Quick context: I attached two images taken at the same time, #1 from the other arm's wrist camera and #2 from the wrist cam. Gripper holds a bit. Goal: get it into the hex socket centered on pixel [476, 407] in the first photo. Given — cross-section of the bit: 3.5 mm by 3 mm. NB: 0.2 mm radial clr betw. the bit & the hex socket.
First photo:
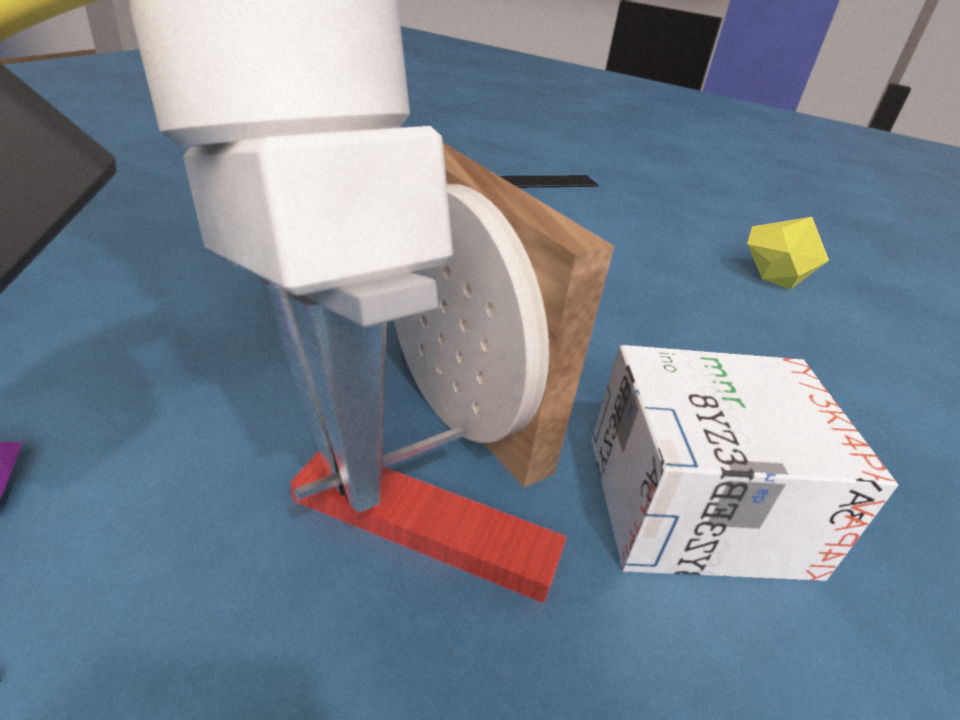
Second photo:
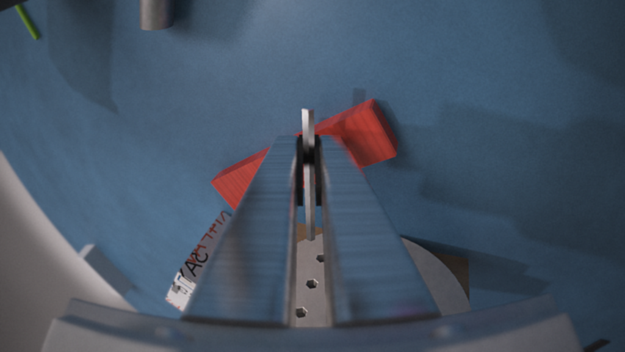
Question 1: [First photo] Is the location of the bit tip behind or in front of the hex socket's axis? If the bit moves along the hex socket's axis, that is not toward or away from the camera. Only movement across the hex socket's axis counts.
in front
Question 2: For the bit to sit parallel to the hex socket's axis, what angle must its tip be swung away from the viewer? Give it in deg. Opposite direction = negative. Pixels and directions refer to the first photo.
-0.6
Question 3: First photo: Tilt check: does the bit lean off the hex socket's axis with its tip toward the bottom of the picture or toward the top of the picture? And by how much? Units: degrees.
0.1° up
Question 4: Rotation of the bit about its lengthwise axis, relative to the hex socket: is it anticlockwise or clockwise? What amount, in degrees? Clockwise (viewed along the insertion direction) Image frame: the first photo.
18.9° anticlockwise
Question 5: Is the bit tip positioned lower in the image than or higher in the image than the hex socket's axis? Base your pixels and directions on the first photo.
lower
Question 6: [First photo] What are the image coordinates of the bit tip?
(463, 430)
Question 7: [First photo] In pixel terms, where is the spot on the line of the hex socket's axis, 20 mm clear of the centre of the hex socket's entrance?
(419, 428)
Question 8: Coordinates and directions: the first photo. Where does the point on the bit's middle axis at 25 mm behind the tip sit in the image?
(388, 459)
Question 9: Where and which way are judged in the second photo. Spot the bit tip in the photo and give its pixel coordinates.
(310, 238)
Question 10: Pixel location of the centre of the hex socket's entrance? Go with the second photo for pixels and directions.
(321, 257)
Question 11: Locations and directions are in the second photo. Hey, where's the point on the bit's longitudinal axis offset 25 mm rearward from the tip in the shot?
(309, 185)
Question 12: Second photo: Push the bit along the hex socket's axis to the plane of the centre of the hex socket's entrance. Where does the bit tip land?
(311, 250)
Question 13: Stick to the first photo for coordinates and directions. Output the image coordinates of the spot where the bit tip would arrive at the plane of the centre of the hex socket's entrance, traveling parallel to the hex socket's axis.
(484, 422)
